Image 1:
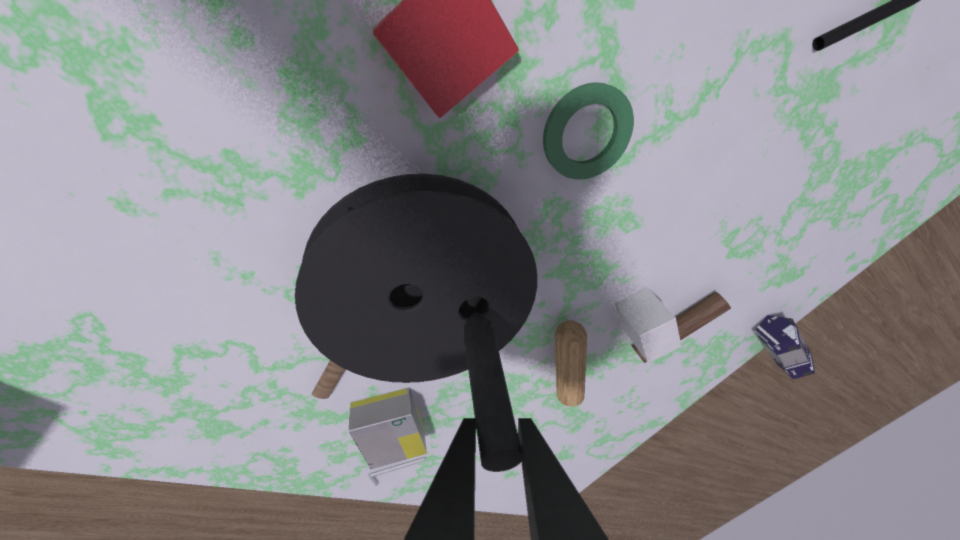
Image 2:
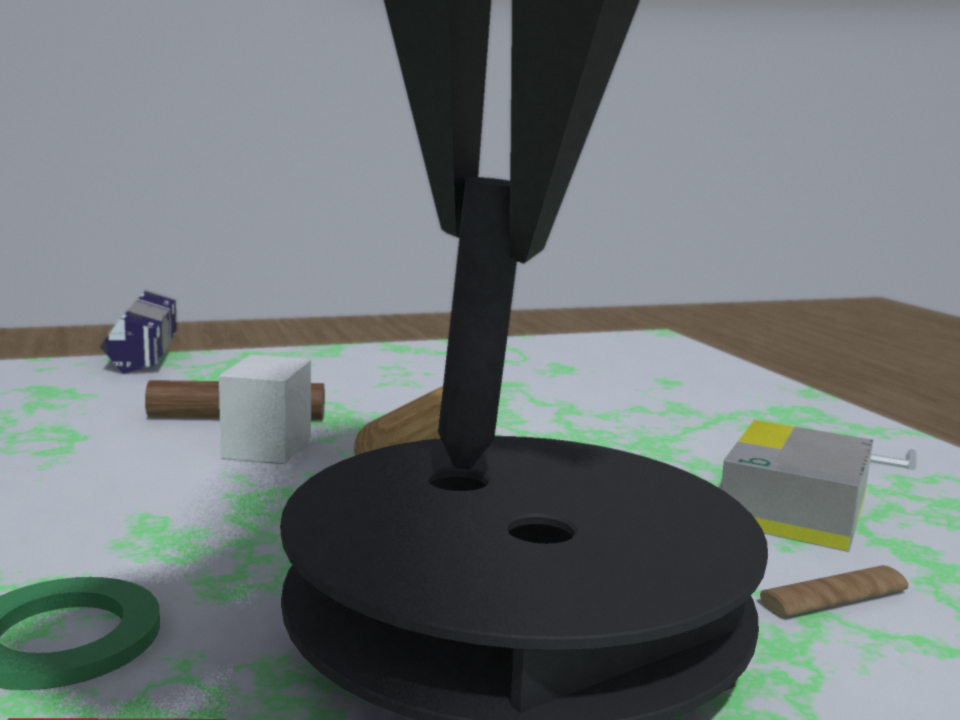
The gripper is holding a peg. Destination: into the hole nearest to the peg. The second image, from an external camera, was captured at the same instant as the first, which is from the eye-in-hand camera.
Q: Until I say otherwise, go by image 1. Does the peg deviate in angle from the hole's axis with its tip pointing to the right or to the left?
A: right

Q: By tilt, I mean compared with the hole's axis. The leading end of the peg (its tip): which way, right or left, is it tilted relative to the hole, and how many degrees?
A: Right, 4.8°

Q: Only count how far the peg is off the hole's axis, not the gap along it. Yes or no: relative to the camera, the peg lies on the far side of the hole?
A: Yes

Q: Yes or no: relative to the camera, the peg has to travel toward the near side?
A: Yes
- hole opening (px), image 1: [474, 309]
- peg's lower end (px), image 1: [475, 316]
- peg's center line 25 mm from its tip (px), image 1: [482, 355]
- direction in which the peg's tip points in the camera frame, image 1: [-0.13, -0.58, 0.80]
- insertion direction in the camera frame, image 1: [-0.22, -0.57, 0.80]
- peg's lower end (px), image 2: [462, 465]
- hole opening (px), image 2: [458, 478]
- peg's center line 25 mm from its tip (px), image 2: [473, 371]
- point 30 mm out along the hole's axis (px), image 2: [462, 363]
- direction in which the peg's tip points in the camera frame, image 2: [-0.11, 0.95, 0.29]
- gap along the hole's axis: 3 mm
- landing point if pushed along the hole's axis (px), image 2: [462, 477]
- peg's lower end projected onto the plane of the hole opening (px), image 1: [474, 312]
